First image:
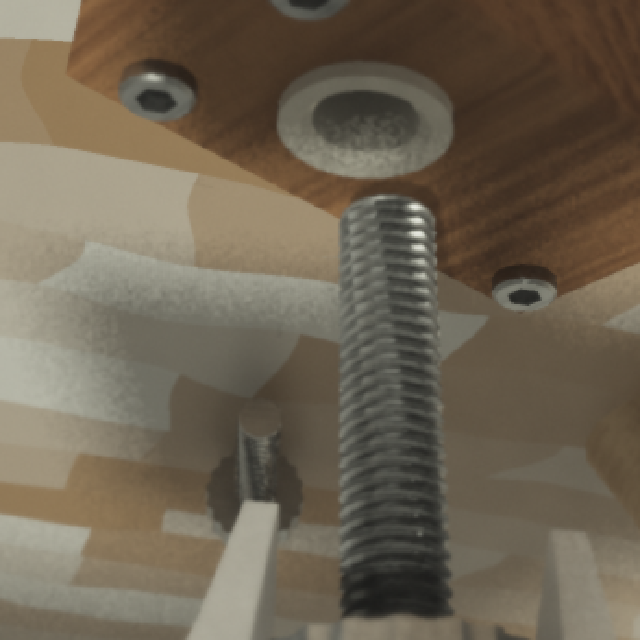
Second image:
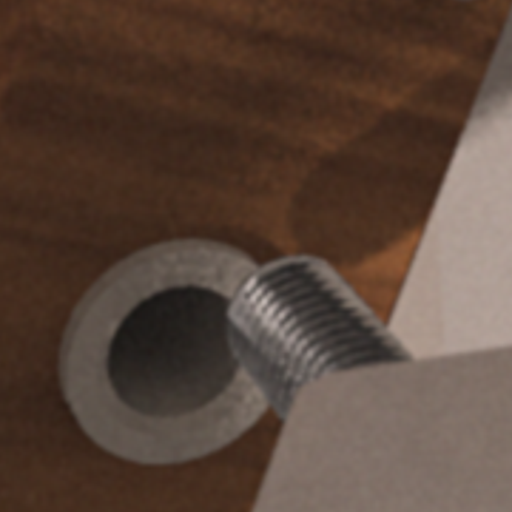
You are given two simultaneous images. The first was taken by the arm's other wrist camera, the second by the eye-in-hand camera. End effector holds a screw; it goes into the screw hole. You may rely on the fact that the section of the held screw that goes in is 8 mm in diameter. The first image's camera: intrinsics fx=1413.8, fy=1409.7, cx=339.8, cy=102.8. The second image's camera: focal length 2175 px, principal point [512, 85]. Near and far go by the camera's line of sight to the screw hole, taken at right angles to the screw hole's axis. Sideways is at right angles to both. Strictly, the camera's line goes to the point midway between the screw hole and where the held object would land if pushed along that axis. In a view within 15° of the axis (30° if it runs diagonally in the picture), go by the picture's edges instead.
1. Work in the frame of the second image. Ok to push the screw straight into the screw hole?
No. Tilt the screw's back end 3° away from the camera, pivoting on its tip. Move the screw 6.5 mm left and 0.7 mm away from the camera. Then slide it straight in.
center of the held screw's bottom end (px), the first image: [386, 218]
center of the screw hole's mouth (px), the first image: [365, 129]
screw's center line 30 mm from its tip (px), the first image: [395, 576]
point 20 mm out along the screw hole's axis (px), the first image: [353, 352]
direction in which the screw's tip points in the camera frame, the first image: [0.00, -0.78, 0.62]
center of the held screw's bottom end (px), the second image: [287, 314]
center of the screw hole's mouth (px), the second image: [182, 358]
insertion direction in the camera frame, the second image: [-0.45, -0.33, 0.83]
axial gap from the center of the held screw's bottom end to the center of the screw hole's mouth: 4.5 mm
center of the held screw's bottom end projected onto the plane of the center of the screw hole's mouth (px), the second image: [260, 283]
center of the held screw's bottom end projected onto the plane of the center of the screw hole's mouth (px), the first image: [388, 172]
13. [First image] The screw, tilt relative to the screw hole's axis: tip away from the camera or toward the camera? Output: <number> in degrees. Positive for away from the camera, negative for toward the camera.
2
